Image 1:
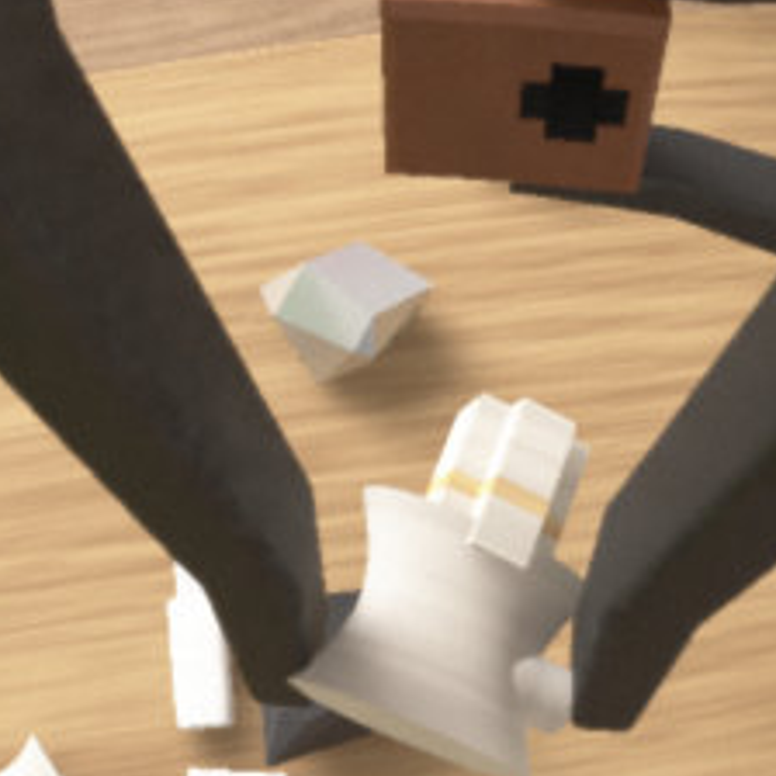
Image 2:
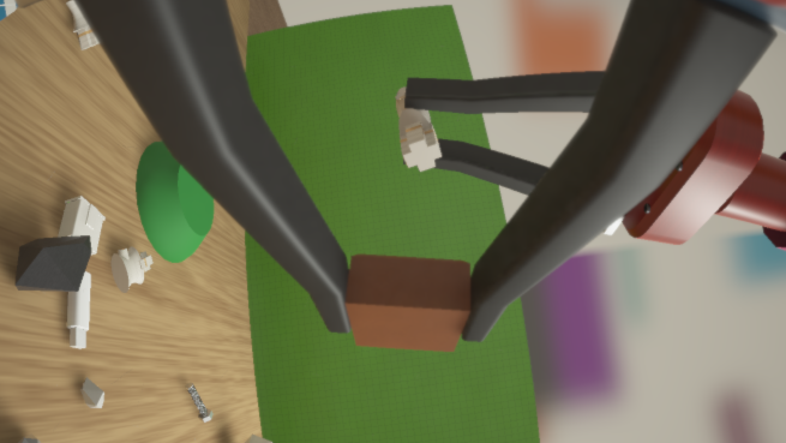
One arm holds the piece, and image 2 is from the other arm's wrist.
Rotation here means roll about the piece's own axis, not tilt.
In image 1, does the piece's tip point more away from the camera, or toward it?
Away
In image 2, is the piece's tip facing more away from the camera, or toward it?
Toward
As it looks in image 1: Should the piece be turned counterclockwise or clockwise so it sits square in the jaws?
Counterclockwise
